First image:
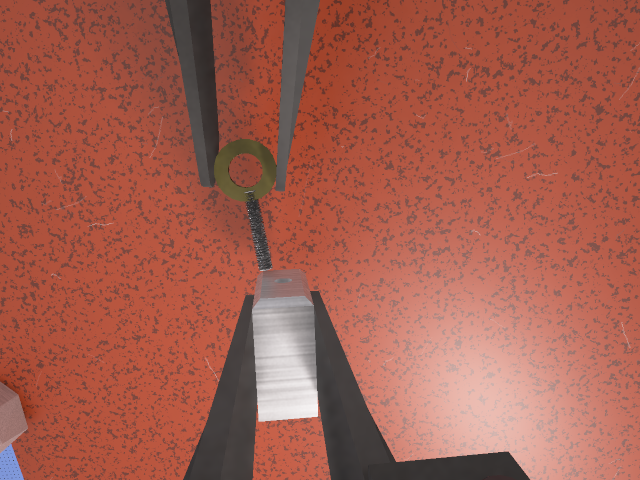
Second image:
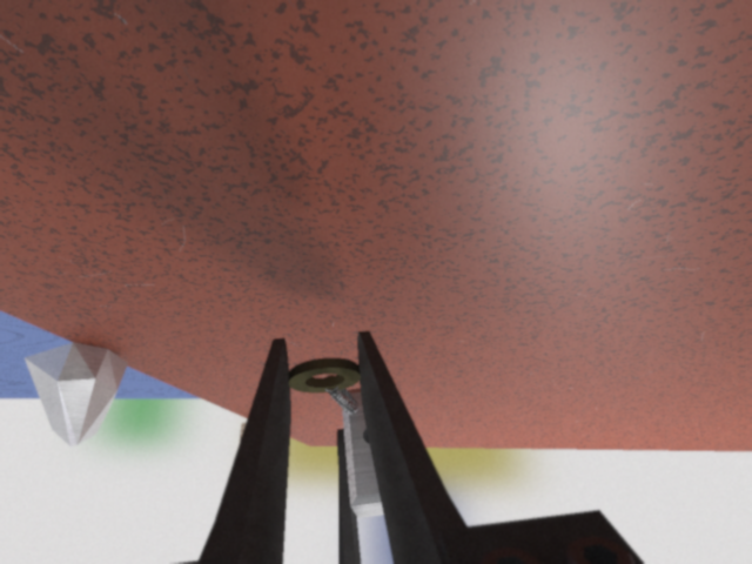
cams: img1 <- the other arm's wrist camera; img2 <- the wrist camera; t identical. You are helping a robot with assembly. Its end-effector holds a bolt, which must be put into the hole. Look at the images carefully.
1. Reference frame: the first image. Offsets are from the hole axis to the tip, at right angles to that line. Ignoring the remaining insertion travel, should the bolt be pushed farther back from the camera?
No.
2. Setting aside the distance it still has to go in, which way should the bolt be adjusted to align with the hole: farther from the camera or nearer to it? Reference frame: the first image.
Nearer
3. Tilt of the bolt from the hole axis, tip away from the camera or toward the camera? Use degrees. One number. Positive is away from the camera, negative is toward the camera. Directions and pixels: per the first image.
+1
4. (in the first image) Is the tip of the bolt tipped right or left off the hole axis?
Right
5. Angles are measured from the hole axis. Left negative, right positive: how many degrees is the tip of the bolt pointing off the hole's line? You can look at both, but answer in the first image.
8°
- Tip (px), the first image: [265, 268]
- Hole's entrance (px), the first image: [283, 280]
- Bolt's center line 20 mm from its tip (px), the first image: [253, 210]
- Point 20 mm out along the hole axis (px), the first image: [280, 217]
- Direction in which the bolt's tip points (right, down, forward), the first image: [0.18, 0.97, 0.17]
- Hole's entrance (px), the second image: [371, 435]
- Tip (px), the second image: [351, 407]
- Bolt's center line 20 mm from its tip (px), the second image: [336, 389]
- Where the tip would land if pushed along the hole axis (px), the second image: [351, 408]
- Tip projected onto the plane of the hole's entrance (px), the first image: [266, 274]
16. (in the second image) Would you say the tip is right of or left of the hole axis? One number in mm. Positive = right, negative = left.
-4.2
